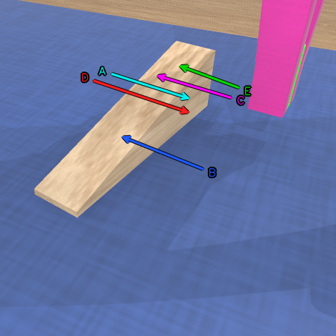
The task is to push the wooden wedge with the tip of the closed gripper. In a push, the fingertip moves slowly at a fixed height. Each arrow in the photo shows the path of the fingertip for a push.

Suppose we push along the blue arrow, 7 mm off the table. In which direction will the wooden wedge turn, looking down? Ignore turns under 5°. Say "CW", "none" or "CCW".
CW
